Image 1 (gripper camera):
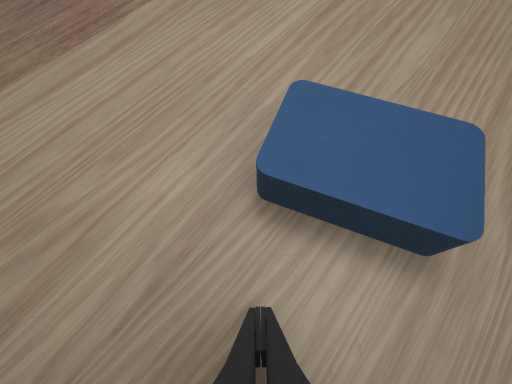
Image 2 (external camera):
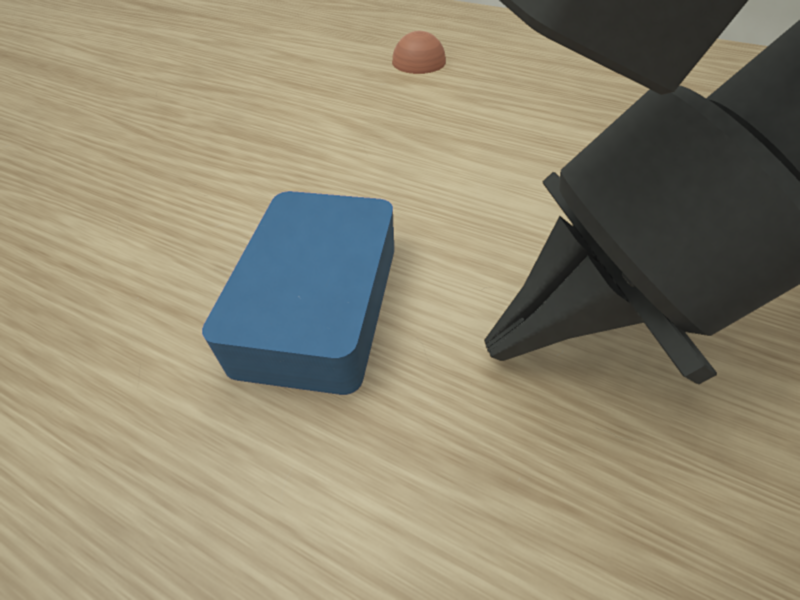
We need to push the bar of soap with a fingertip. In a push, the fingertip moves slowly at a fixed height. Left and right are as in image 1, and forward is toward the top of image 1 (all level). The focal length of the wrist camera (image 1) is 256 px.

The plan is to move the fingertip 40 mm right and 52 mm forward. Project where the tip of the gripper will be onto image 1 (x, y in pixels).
(346, 189)

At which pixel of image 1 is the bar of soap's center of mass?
(361, 163)

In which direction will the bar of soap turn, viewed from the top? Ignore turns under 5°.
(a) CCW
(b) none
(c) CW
b

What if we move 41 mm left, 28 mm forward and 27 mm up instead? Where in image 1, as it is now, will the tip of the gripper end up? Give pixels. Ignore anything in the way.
(136, 221)

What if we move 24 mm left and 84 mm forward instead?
(213, 135)

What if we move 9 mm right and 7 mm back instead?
(284, 336)

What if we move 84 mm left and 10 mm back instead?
(30, 343)
